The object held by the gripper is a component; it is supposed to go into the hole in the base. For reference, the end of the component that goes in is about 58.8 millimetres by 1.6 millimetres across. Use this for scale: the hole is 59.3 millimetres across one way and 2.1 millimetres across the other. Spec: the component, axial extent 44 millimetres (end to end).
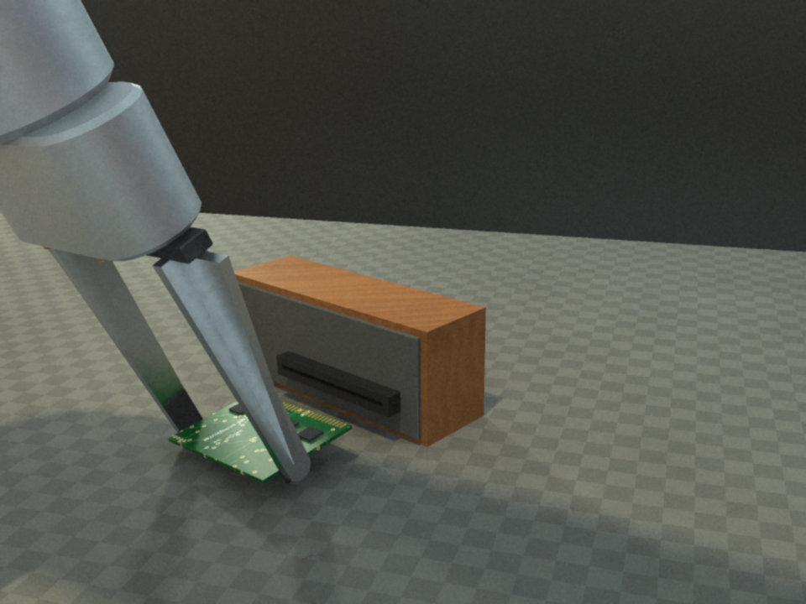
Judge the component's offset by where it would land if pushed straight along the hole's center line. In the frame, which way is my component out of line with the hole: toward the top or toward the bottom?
bottom
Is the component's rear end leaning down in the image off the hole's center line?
Yes
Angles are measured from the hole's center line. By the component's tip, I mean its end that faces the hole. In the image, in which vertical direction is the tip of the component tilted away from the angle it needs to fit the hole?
Up
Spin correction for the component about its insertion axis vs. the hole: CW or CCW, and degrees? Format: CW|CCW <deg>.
CW 4
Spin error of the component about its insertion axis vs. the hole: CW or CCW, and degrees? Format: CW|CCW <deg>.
CCW 4
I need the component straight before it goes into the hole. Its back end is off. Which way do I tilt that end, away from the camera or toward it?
Toward the camera.
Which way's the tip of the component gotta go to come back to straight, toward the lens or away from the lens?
Away
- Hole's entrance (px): [329, 384]
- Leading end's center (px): [301, 408]
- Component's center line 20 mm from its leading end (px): [262, 431]
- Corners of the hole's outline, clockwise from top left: [282, 364], [381, 402], [381, 407], [282, 369]
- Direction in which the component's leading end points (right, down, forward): [0.67, -0.35, 0.65]
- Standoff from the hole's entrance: 18 mm
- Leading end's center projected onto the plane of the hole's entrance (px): [333, 394]
